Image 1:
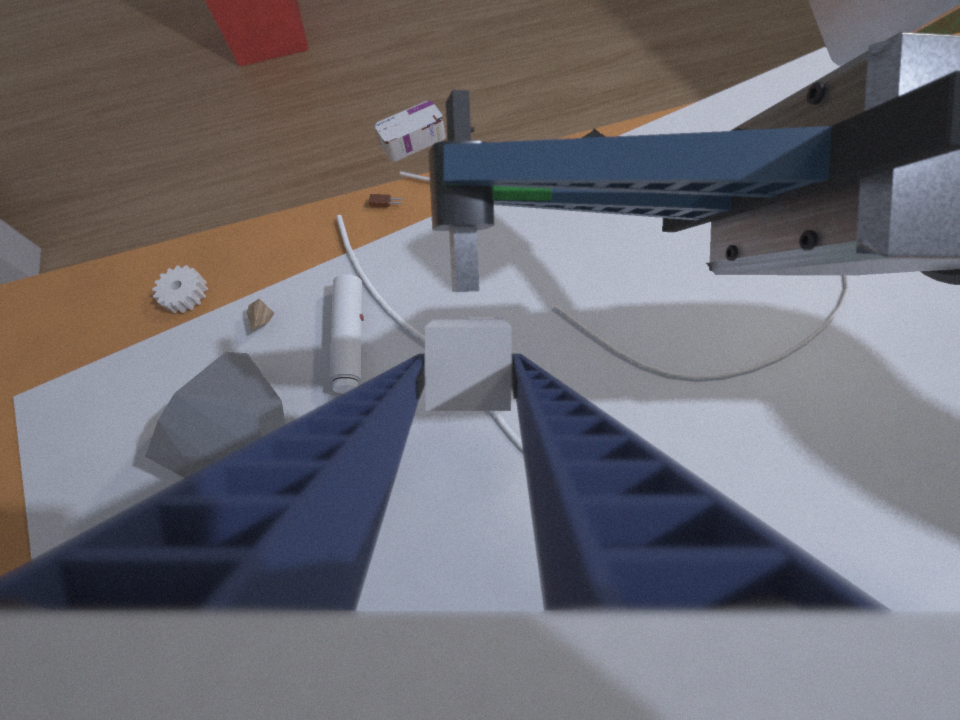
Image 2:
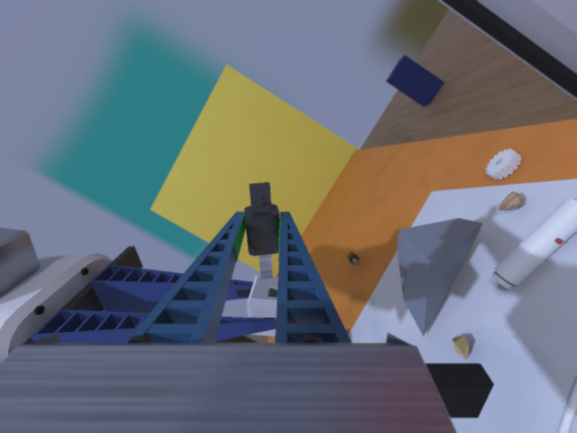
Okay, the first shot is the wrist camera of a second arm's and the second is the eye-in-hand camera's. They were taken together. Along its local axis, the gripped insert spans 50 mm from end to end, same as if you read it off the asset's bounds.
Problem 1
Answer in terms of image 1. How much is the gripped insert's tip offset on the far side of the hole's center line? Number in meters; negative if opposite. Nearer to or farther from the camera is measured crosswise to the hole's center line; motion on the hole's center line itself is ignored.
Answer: -0.0052
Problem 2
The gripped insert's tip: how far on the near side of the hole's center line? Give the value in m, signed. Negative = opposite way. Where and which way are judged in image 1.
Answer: 0.0052
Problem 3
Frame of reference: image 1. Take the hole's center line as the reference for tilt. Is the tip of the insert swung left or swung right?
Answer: It's swung right.
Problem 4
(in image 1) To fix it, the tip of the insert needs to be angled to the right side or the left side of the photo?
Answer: It needs to be angled to the left side.
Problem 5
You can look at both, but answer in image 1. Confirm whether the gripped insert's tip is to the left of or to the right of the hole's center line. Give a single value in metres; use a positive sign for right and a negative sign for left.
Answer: -0.0045
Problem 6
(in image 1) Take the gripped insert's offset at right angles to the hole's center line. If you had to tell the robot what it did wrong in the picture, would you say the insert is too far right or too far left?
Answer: I'd say it's too far left.
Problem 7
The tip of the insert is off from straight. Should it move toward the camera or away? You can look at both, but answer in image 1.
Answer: toward
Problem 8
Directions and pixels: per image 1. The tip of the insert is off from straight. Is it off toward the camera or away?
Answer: away
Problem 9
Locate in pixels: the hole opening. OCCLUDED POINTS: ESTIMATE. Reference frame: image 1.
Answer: (481, 317)
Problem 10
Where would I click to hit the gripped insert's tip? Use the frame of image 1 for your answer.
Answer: (465, 291)
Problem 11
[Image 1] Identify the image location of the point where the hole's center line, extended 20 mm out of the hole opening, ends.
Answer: (481, 245)
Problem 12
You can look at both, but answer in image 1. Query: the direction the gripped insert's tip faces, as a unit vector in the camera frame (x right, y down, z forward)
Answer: [0.04, 0.99, 0.13]
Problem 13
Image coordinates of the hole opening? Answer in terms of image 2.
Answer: (275, 292)
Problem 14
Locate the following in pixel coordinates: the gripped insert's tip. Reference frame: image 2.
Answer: (266, 275)
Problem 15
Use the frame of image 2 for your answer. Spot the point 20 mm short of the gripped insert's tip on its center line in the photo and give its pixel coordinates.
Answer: (263, 241)
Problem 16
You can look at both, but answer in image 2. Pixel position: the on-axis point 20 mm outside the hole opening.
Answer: (274, 260)
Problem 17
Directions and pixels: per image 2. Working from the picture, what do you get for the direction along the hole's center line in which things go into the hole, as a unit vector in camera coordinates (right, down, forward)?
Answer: [0.00, 0.89, 0.45]
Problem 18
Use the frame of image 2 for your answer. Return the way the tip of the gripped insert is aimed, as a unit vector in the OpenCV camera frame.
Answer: [0.03, 0.91, 0.41]
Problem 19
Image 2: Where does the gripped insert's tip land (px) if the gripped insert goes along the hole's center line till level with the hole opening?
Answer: (266, 286)
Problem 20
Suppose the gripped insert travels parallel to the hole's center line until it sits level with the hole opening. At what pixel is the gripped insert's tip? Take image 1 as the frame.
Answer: (465, 318)
